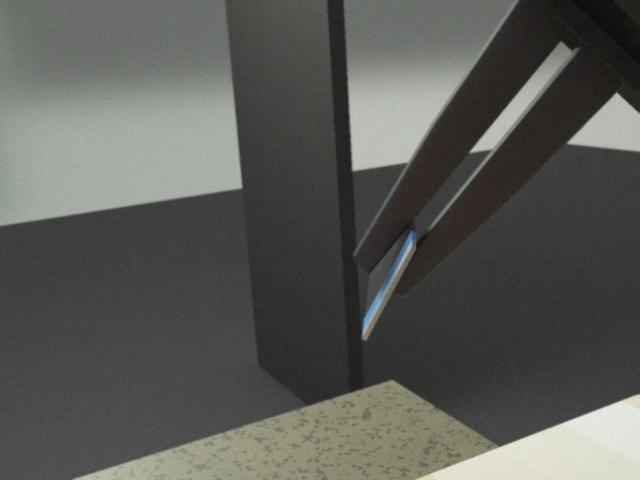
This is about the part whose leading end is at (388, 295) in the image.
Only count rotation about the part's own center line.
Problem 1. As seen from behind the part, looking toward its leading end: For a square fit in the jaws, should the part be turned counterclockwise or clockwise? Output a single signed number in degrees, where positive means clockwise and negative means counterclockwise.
-16
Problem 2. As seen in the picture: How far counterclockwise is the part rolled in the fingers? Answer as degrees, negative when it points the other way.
+16
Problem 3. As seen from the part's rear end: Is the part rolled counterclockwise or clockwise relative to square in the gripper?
clockwise
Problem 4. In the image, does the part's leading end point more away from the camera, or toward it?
toward
